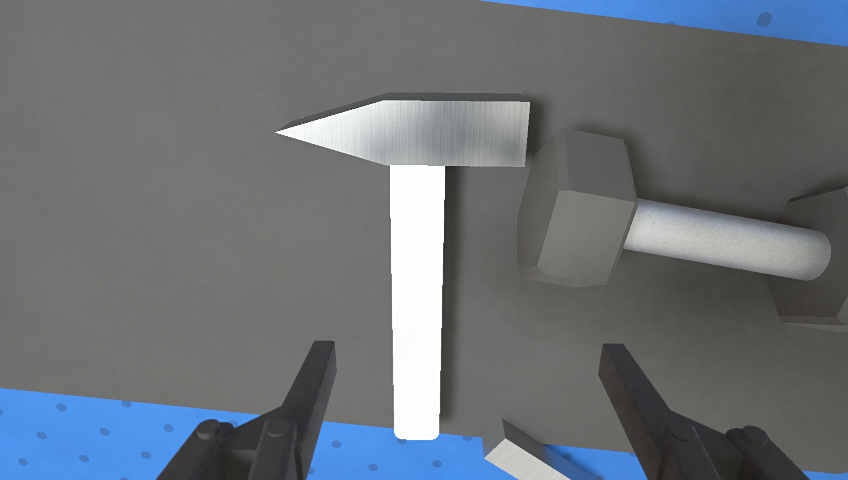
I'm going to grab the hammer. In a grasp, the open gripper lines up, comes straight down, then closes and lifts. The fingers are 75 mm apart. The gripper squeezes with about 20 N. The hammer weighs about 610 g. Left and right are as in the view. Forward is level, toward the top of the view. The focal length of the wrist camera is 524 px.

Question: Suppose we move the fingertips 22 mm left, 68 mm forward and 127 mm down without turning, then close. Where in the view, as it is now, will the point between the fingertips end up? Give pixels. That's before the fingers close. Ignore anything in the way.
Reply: (408, 70)

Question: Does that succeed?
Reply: No

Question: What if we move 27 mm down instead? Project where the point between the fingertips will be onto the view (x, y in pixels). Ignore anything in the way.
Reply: (462, 309)

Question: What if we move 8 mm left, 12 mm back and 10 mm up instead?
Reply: (439, 416)

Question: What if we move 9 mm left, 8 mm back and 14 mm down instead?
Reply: (435, 351)

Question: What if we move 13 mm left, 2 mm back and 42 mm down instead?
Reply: (425, 293)

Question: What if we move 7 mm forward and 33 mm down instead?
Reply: (462, 283)

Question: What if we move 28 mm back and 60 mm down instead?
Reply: (456, 329)

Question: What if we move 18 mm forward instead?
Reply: (469, 301)
